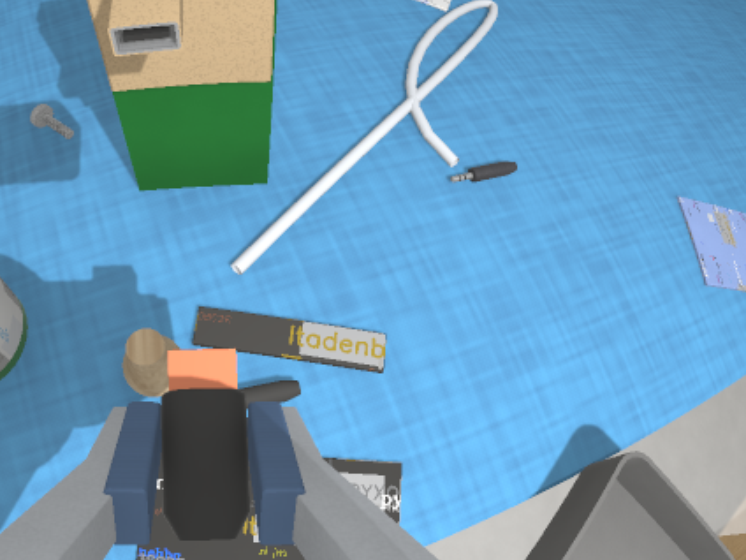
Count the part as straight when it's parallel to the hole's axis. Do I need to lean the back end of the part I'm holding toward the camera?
Yes.
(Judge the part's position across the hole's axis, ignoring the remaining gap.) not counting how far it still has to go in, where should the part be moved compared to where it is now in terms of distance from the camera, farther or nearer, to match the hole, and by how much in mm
nearer, 25.2 mm
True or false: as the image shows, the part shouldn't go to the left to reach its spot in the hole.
False
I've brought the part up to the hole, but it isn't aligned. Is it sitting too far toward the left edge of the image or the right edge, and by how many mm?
The right edge, 14.2 mm
